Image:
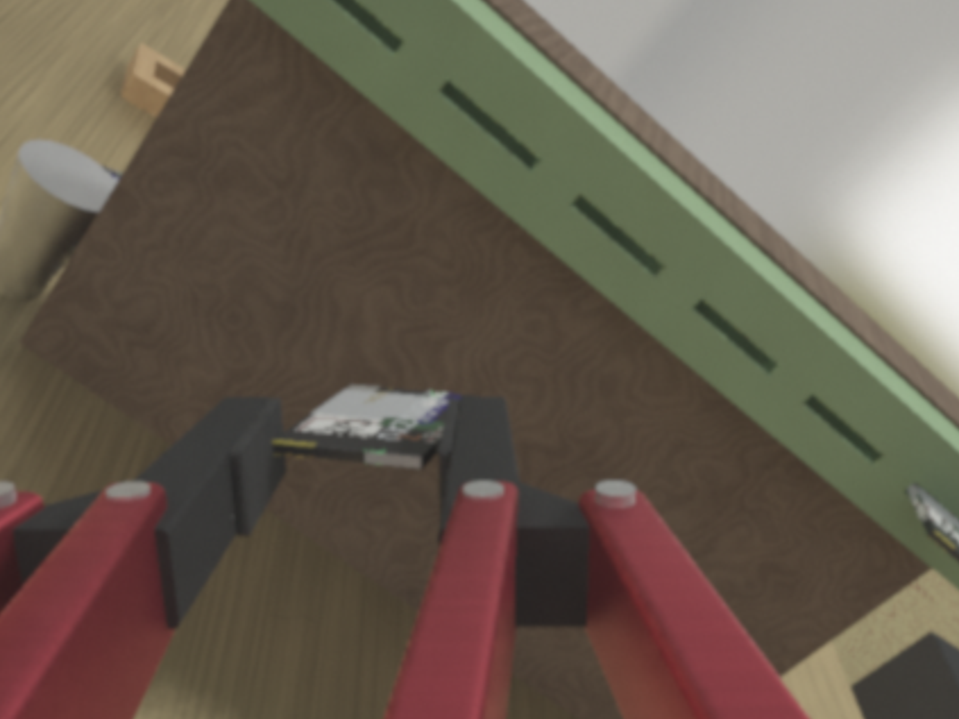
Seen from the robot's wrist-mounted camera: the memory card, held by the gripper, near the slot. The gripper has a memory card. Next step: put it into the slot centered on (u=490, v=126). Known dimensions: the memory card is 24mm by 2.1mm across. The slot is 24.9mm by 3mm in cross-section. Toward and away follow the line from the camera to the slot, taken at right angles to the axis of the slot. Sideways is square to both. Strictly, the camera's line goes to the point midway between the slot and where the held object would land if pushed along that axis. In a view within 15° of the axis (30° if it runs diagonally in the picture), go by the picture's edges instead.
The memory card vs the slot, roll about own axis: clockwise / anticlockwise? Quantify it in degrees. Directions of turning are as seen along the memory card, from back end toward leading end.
Anticlockwise, 40°
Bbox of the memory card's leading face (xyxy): [352, 384, 480, 406]
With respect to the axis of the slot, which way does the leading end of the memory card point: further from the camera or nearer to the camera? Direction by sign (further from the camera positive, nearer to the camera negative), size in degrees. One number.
+7
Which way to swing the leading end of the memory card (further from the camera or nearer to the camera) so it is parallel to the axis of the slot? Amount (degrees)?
Nearer, 7°
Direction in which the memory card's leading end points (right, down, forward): [0.21, -0.31, 0.93]
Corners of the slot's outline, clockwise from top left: [447, 80], [539, 160], [530, 170], [438, 91]
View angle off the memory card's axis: 25°
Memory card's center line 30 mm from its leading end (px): [350, 450]
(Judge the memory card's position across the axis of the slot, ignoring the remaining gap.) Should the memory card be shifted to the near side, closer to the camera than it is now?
Yes
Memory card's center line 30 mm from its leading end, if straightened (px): [378, 487]
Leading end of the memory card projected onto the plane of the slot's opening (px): [461, 280]
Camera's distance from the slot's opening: 21.8 cm
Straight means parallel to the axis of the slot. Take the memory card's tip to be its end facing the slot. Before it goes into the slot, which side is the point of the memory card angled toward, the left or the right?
It's angled toward the right.
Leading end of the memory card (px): [415, 395]
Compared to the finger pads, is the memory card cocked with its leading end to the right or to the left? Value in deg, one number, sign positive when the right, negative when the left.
+14
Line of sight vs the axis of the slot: 15°
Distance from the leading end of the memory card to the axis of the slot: 35.4 mm
